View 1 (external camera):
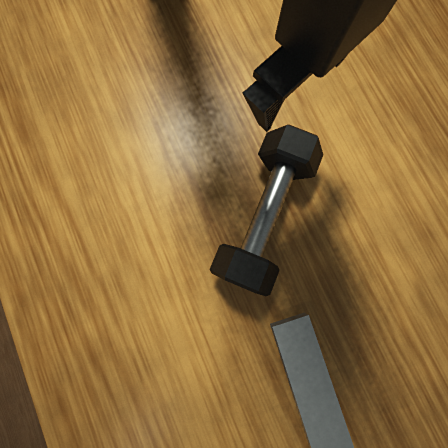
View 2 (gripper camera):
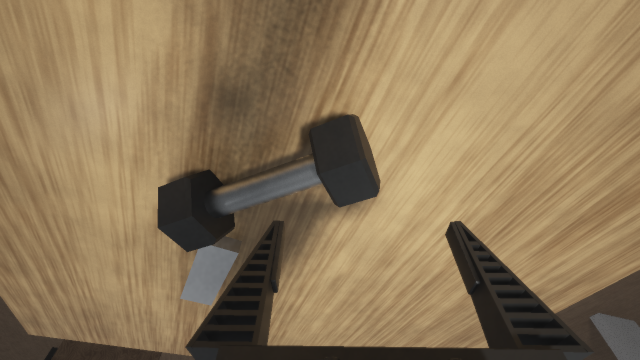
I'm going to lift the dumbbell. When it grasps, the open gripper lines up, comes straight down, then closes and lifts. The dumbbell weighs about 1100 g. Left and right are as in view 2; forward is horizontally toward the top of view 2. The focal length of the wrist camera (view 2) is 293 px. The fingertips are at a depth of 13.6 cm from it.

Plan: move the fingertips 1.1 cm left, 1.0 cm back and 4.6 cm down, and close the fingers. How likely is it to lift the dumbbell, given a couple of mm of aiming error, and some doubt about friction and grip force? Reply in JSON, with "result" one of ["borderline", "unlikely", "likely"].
{"result": "unlikely"}

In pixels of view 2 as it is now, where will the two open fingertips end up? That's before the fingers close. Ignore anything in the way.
[275, 178] and [399, 178]

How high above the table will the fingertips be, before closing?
6.3 cm
